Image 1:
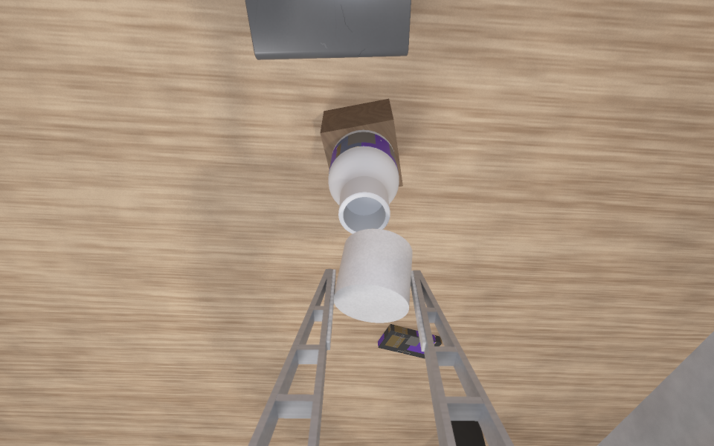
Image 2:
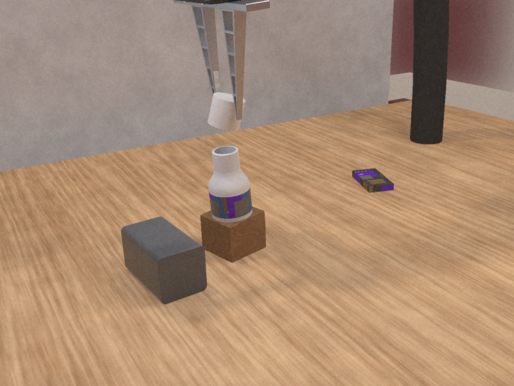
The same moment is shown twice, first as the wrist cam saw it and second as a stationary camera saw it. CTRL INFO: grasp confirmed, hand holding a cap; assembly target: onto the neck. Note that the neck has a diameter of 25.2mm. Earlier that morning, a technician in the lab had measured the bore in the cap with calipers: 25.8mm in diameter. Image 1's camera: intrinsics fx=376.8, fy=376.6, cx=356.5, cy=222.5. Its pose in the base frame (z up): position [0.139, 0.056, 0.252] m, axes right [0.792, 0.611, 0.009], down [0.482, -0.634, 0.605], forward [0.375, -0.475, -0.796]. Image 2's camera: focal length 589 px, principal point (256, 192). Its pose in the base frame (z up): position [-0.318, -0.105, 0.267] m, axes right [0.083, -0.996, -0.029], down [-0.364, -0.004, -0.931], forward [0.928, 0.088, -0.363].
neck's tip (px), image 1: (364, 215)
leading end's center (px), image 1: (378, 250)
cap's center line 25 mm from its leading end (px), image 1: (371, 300)
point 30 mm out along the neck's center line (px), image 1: (365, 253)
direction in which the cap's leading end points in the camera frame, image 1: [0.14, -0.75, 0.65]
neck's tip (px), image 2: (225, 150)
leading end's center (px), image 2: (223, 125)
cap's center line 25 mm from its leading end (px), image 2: (229, 99)
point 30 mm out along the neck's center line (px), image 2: (221, 119)
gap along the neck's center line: 22 mm
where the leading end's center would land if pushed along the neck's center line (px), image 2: (225, 147)
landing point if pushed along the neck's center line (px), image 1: (376, 223)
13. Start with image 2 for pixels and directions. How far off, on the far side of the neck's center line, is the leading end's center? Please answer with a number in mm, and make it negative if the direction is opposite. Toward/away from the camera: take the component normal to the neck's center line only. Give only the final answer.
+7
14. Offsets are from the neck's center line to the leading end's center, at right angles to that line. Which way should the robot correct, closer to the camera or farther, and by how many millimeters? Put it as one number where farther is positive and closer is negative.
-7 mm
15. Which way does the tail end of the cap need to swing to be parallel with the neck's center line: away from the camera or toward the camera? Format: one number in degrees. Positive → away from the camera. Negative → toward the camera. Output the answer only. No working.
0
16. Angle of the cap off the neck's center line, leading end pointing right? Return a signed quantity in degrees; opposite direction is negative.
-18
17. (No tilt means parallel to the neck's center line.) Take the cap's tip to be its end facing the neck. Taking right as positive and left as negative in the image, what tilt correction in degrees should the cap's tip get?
18°
